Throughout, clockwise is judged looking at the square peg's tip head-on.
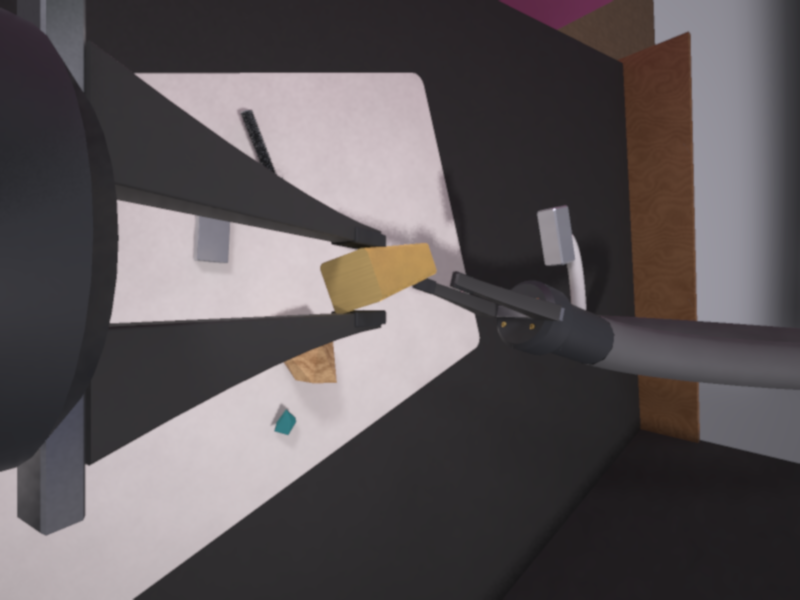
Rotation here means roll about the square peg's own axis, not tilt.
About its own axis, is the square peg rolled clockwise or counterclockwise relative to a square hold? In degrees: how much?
Clockwise, 17°

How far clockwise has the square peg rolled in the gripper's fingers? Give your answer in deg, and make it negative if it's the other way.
17
